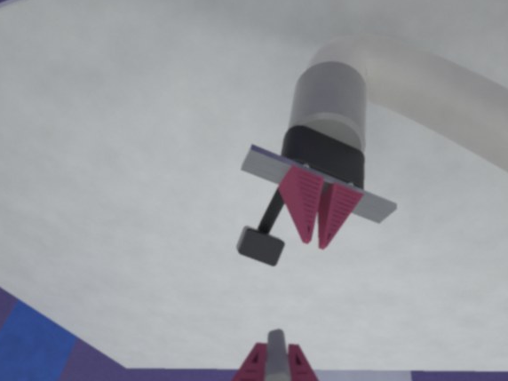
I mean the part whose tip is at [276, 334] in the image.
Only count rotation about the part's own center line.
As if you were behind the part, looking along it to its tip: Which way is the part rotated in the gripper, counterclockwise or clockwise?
counterclockwise

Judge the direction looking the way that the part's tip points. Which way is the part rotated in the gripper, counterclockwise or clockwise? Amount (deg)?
16° counterclockwise
